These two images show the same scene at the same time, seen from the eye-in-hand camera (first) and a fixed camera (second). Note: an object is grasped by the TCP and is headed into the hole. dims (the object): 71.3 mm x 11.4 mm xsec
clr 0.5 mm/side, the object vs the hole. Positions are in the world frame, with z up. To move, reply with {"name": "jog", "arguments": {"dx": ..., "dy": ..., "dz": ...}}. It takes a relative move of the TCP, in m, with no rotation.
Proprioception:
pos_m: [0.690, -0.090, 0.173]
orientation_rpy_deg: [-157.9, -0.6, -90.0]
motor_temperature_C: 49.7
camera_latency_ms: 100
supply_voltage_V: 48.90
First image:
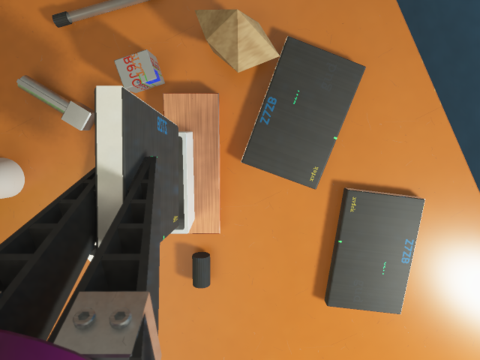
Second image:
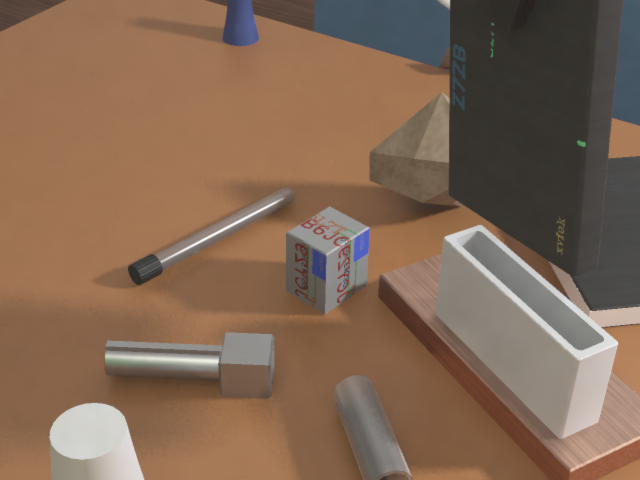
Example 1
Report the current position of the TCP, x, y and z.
[0.690, -0.090, 0.173]
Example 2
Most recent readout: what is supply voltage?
48.90 V
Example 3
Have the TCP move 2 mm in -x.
{"name": "jog", "arguments": {"dx": -0.002, "dy": 0.000, "dz": 0.000}}
